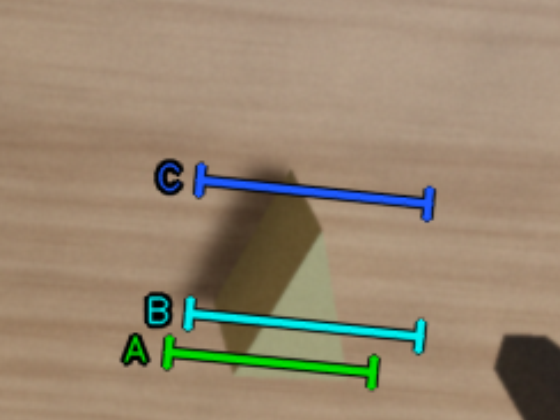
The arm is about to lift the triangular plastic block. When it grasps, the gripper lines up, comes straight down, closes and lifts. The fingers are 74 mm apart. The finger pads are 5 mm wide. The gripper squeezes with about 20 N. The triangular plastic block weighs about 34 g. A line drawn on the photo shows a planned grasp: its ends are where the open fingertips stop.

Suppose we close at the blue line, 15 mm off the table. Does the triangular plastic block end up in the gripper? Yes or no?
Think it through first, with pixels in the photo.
Open fingertips: [200, 180] and [428, 203]
Way in: clear.
The fingers overlap it by 18 mm from their tips.
Width at the pads: 1 mm
Once gripped, the pads press on it about 15° from head-on.
Weight: about 34 g
Center of mass: [285, 295], 40 mm horizontally from the middle of where it's gripped
The pads can hold that.
Answer: Yes
